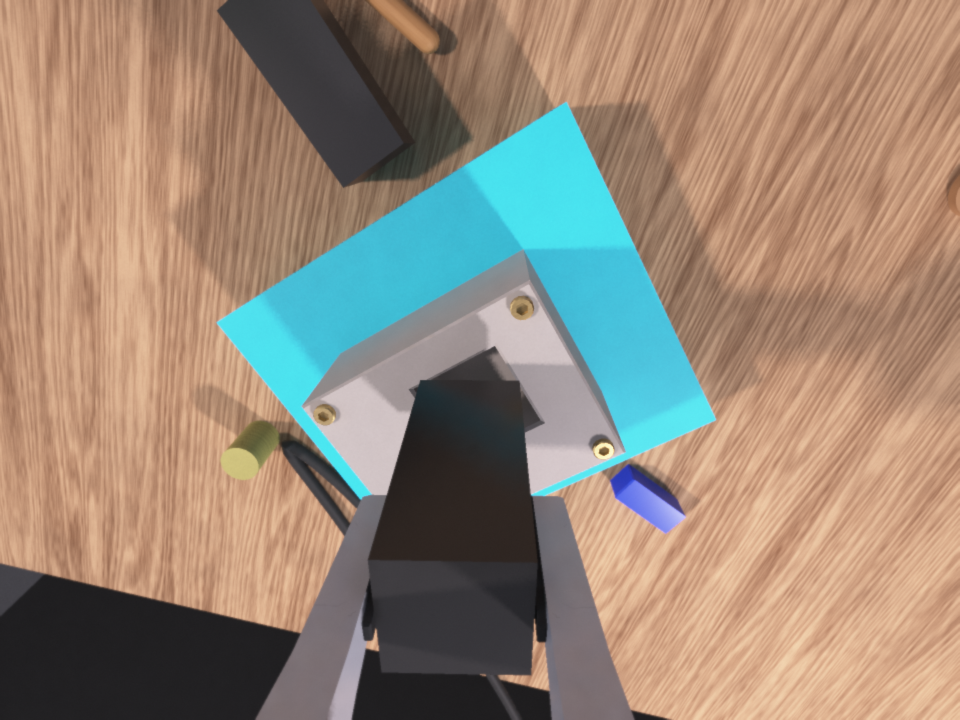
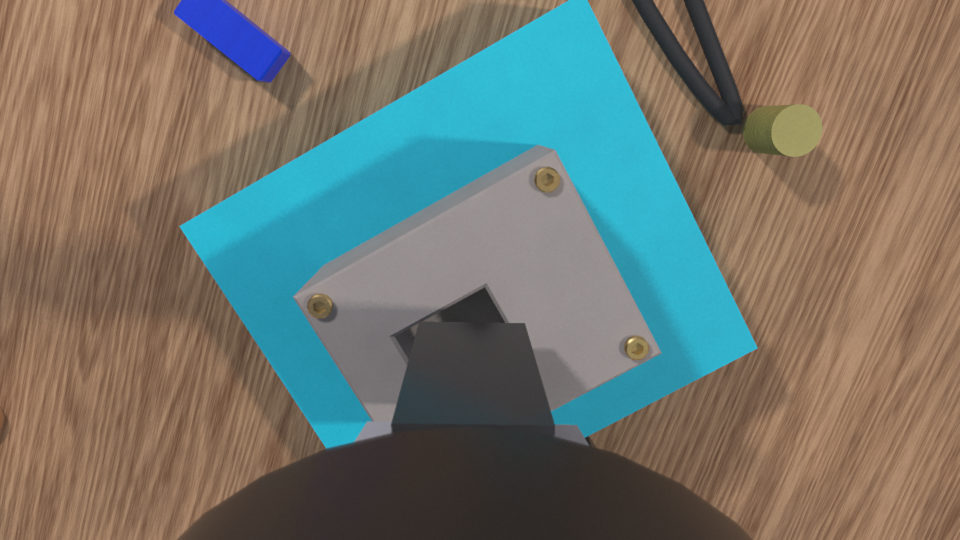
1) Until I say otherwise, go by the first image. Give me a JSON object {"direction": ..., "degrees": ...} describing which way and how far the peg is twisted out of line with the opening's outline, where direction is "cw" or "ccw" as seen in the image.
{"direction": "cw", "degrees": 30}
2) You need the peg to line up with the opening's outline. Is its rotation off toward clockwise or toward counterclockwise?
It's off toward clockwise.
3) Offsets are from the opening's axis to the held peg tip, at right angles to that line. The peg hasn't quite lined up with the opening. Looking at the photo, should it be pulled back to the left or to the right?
It should be pulled back to the right.
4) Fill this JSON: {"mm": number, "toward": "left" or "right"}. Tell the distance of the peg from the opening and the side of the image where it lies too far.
{"mm": 1.6, "toward": "left"}
